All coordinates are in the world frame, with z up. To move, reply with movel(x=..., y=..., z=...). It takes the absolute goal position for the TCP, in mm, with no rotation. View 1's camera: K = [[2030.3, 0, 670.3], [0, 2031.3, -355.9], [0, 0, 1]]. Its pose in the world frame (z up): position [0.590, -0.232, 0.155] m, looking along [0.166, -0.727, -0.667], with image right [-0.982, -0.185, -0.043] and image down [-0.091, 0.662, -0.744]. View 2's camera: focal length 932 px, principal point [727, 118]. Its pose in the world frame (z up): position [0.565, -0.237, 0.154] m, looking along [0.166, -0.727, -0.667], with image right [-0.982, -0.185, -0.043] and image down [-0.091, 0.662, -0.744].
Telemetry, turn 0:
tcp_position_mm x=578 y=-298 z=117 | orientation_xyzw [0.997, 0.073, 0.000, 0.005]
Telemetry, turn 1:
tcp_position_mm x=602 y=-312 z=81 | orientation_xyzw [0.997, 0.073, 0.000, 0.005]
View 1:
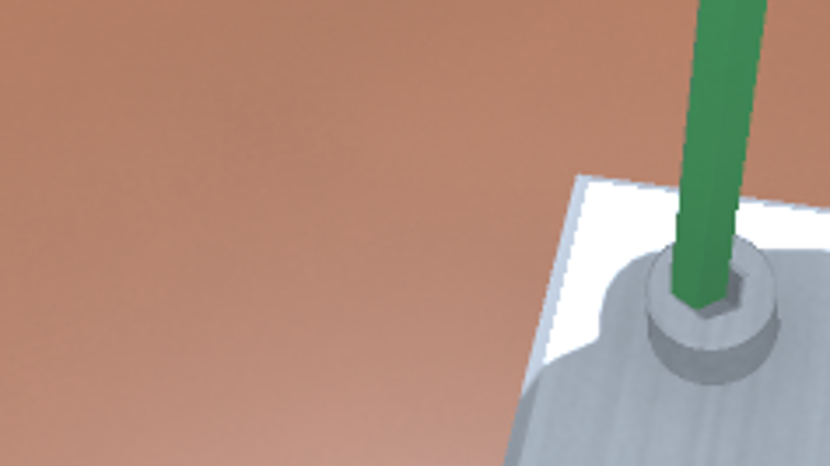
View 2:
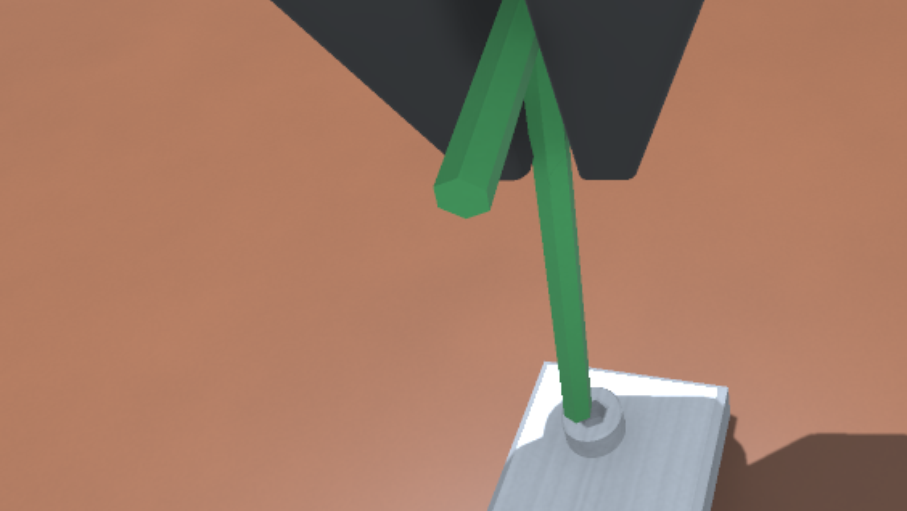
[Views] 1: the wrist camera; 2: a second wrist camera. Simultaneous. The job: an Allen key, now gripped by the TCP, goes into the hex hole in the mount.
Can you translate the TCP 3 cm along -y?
movel(x=602, y=-342, z=81)

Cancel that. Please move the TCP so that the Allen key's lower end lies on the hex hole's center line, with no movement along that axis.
movel(x=602, y=-316, z=81)

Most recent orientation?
[0.997, 0.073, 0.000, 0.005]

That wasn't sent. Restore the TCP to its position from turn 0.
movel(x=578, y=-298, z=117)
